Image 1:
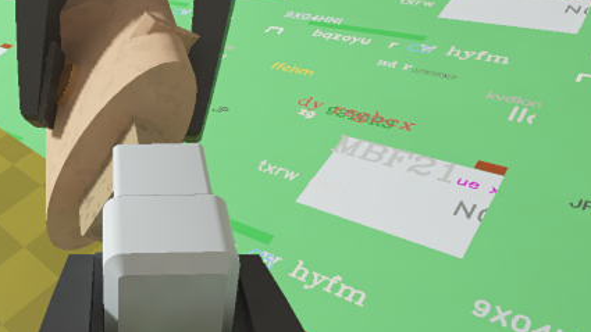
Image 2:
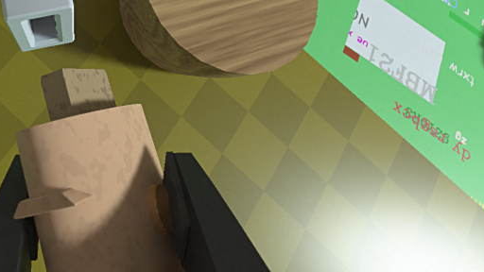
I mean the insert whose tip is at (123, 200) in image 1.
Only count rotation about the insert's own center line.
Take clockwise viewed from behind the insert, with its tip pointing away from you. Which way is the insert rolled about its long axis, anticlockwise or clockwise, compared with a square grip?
Anticlockwise
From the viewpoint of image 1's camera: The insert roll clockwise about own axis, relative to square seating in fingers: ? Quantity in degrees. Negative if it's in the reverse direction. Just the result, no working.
28
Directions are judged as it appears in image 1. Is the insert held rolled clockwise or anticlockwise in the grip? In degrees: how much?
Clockwise, 28 degrees
